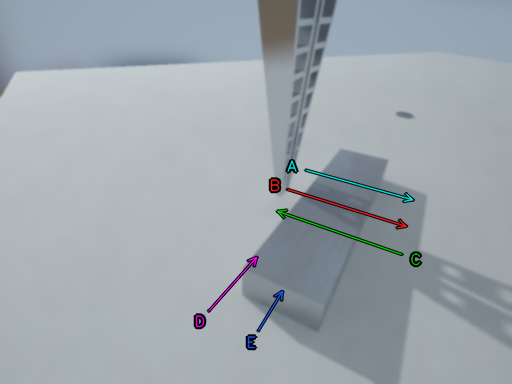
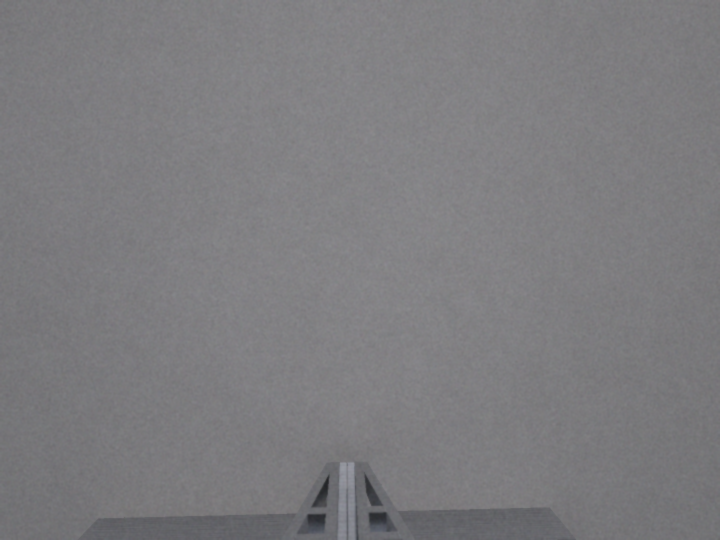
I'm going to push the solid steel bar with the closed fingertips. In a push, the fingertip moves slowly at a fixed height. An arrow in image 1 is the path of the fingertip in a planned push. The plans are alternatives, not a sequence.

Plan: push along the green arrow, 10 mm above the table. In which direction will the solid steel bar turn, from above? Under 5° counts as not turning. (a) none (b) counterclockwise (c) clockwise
c

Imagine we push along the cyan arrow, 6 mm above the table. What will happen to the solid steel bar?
It slides, and turns clockwise by about 40° (seen from above).

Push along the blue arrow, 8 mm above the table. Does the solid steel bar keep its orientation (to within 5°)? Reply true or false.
true

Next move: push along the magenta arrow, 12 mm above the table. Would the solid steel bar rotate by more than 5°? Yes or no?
No
